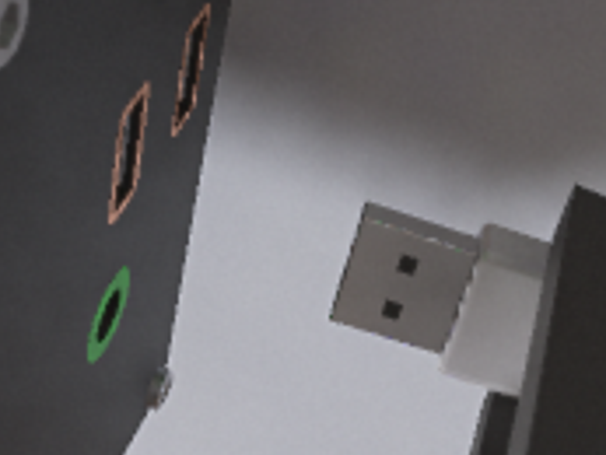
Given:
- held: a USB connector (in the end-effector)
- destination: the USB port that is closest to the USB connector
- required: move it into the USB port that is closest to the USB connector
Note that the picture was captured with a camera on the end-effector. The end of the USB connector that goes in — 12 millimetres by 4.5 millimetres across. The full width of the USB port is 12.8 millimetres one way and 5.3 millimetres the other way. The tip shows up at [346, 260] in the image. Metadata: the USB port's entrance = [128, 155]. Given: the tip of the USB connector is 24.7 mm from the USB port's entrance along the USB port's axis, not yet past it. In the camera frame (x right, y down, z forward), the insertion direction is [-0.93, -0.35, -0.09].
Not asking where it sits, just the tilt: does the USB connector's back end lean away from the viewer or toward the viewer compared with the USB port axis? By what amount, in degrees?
Away, 6 degrees

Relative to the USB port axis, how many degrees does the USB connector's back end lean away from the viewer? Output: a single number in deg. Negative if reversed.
+6

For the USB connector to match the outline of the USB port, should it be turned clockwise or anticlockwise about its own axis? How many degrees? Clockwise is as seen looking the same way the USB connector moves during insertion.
Anticlockwise, 16 degrees

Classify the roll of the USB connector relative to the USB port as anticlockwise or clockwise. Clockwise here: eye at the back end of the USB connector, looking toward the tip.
Clockwise

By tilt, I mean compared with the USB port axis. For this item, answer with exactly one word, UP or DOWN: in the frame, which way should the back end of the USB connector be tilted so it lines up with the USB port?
DOWN

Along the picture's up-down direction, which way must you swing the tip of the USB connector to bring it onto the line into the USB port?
Upward

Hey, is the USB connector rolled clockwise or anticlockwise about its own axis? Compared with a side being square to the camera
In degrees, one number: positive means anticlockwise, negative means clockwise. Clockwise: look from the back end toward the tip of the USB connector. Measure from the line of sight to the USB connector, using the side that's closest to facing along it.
+25

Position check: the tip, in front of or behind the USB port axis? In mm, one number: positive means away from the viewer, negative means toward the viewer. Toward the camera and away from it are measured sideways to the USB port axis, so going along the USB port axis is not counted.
-4.2
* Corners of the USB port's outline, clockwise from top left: [145, 90], [132, 188], [112, 217], [123, 117]
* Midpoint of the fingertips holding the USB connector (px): [581, 318]
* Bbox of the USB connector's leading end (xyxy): [328, 199, 365, 321]
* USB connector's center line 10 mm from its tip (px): [441, 291]
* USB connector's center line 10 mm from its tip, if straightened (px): [440, 296]
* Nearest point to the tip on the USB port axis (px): [356, 243]
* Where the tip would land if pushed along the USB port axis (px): [111, 170]
